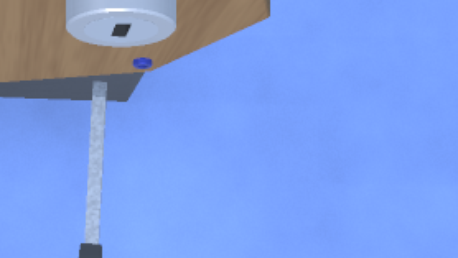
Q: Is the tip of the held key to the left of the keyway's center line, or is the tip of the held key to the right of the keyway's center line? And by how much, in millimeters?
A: 3.3 mm left
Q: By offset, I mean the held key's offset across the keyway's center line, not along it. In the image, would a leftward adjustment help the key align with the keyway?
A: No
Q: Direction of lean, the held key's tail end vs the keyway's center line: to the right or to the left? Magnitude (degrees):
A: 3° left
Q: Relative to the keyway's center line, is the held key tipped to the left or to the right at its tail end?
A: Left
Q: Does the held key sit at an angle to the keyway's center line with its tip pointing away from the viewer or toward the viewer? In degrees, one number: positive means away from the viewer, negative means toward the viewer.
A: 0
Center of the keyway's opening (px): x=121, y=30
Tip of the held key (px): x=100, y=83
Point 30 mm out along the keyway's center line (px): x=120, y=215
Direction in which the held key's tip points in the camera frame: [0.05, -1.00, 0.03]
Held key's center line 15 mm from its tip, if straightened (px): x=99, y=175
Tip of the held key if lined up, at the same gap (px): x=120, y=81
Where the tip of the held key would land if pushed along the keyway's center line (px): x=100, y=32
